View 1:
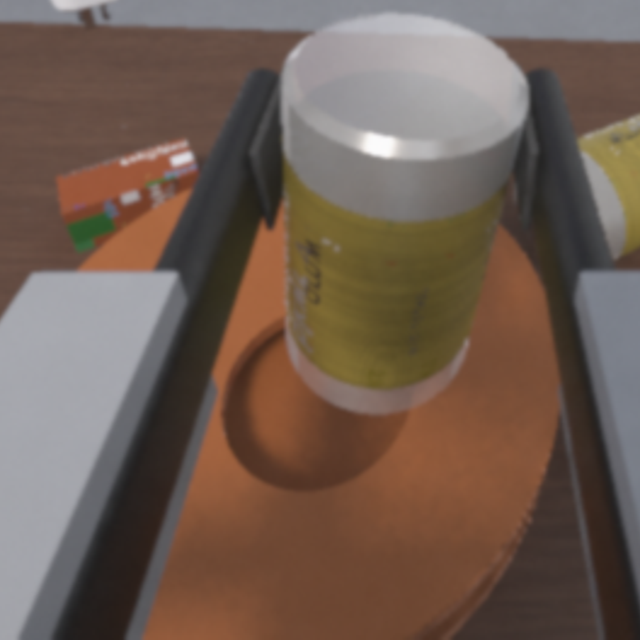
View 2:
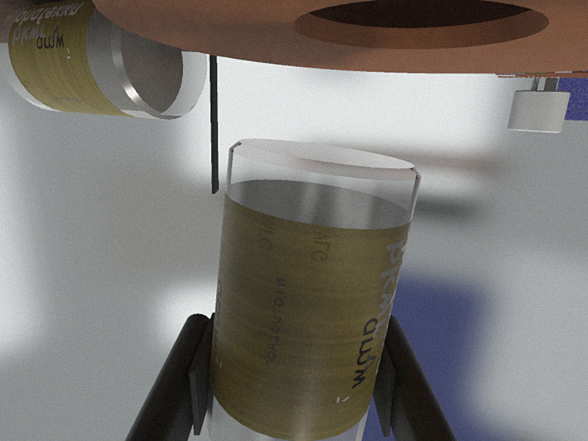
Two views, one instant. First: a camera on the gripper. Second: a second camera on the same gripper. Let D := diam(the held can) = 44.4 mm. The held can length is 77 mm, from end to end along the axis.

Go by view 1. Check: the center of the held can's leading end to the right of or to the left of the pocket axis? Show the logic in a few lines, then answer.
Leading end at (378, 326), pocket at (319, 386)
Gap along the axis ≈ 26.2 mm
Pushed straight in, it lands at (380, 386)
Its miss has a component of 60.7 px to the right
Scale that way ≈ 3.79 px/mm
Offset = 60.7 / 3.79 = 16.0 mm
=> Right
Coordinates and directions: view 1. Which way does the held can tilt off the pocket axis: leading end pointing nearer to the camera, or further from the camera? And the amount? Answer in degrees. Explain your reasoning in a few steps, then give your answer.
Leading end at (378, 326)
50 mm back along its center line: (396, 178)
If it were straight, that would be at (374, 176)
The difference has a component of 4.1 px nearer to the camera
At about 3.4 px/mm, that's 4.1 / 3.4 = 1.2 mm
Its rear end leans asin(1.2 / 50) = 1° that way, so its leading end points further from the camera
=> 1° further
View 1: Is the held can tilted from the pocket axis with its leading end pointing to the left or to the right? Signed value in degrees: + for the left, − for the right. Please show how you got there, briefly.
Leading end at (378, 326)
50 mm back along its center line: (396, 178)
If it were straight, that would be at (374, 176)
The difference has a component of 21.2 px to the right
At about 4.92 px/mm, that's 21.2 / 4.92 = 4.3 mm
Its rear end leans asin(4.3 / 50) = 5° that way, so its leading end points to the left
=> 5
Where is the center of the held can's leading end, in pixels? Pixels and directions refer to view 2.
(325, 151)
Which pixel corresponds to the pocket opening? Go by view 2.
(410, 31)
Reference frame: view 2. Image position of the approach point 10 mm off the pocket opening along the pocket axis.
(404, 80)
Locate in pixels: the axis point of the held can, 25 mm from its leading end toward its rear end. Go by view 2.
(310, 251)
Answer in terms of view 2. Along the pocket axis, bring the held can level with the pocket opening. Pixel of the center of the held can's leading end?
(333, 27)
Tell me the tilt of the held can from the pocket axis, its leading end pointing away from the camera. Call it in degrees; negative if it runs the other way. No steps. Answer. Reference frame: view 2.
1
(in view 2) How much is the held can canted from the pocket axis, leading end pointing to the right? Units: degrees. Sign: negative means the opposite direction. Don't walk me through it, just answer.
5
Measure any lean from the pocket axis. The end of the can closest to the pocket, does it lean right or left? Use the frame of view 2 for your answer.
It leans right.
